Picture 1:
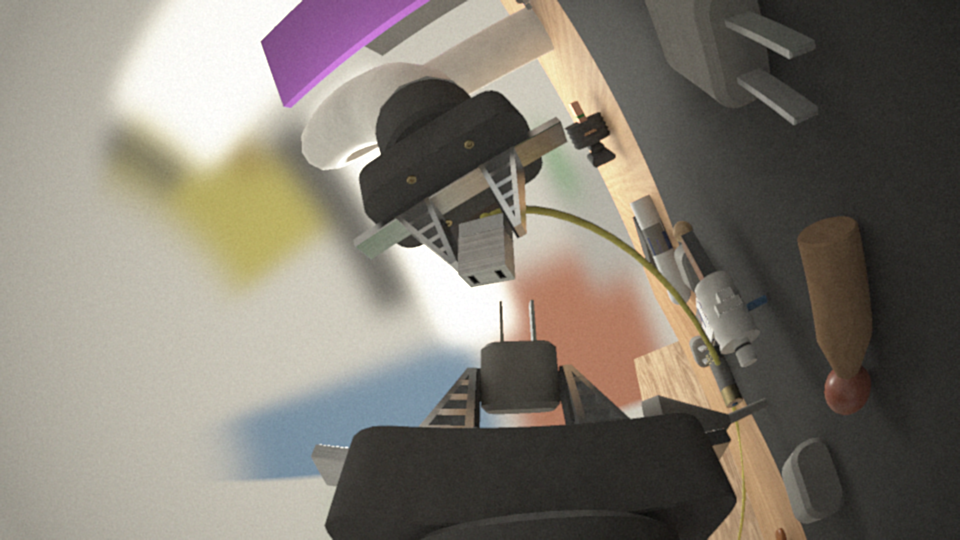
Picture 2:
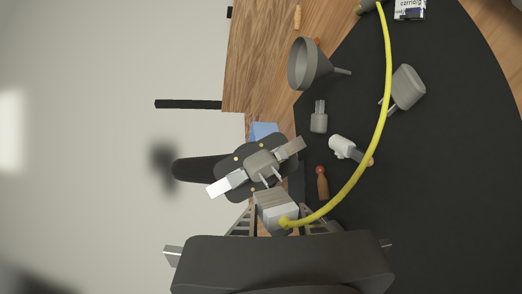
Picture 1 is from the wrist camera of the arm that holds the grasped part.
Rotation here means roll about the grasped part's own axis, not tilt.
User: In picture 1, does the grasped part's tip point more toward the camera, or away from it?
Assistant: Away
